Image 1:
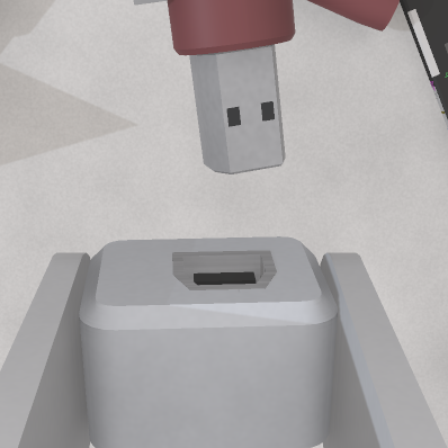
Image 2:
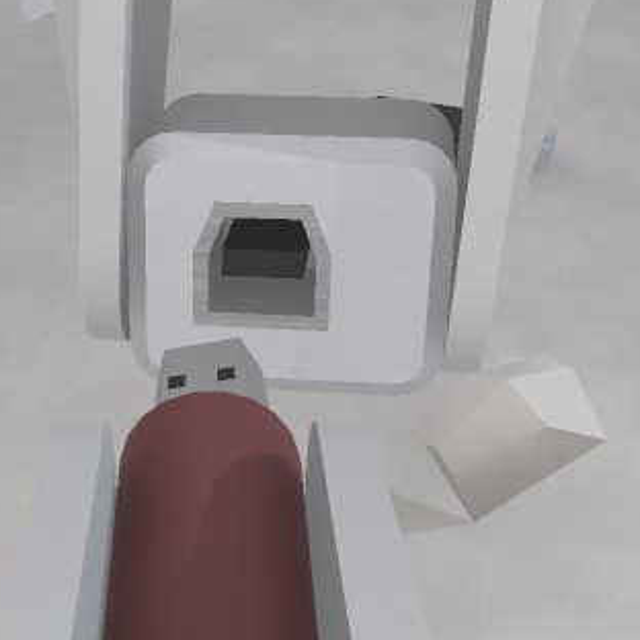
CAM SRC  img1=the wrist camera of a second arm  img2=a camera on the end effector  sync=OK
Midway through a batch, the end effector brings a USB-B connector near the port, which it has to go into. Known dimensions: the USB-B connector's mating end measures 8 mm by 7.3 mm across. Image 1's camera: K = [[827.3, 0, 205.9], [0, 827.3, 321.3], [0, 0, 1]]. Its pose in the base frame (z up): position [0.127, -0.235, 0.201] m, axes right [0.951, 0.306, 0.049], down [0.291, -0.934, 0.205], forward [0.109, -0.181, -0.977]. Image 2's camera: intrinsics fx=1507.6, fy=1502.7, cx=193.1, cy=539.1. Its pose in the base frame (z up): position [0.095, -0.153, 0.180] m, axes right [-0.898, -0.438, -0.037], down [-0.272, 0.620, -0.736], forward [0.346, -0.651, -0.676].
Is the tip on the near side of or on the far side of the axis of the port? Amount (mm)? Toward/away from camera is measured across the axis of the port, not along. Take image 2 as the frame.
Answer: Far side, 6.9 mm
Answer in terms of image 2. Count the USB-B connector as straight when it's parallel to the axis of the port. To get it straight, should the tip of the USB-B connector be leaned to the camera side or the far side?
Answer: Lean it 4° to the far side.
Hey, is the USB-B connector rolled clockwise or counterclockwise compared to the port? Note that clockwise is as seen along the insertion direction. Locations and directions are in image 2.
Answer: Counterclockwise
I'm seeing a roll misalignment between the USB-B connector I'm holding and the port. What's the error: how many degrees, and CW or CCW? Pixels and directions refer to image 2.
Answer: 10° CCW
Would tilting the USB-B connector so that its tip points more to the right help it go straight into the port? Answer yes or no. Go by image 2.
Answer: yes
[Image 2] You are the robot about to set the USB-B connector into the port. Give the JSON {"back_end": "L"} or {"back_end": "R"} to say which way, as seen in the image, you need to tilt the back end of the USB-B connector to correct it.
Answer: {"back_end": "L"}
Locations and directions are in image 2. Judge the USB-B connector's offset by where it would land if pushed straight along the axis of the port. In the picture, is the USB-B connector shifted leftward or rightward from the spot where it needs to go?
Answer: It's shifted leftward.
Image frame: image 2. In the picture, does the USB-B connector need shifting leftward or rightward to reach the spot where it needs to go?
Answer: It needs shifting rightward.
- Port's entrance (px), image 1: (224, 269)
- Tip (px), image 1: (247, 165)
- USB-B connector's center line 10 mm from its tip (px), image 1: (236, 67)
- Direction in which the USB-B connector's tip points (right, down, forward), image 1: [0.13, 0.92, 0.36]
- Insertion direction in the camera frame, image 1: [0.01, 0.89, 0.45]
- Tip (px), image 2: (210, 385)
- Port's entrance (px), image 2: (261, 266)
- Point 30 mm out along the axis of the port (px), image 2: (217, 418)
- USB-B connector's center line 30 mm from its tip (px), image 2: (210, 626)
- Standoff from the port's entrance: 9.3 mm
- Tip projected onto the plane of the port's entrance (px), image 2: (224, 342)
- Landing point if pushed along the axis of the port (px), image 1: (246, 246)
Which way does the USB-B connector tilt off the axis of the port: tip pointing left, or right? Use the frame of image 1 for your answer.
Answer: Right
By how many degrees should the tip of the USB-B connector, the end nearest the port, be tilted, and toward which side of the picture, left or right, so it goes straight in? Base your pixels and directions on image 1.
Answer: 7° to the left
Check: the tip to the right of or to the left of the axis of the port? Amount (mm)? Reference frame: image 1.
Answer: Right, 2.3 mm
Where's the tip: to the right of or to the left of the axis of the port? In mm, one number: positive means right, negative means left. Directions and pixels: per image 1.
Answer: 2.3
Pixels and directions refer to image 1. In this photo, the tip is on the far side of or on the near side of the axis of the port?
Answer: Far side
